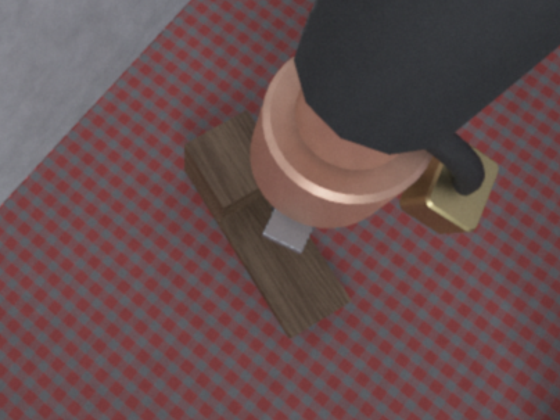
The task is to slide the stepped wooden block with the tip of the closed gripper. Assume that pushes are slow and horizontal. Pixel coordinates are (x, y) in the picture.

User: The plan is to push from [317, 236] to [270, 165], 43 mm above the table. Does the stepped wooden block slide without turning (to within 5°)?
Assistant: No
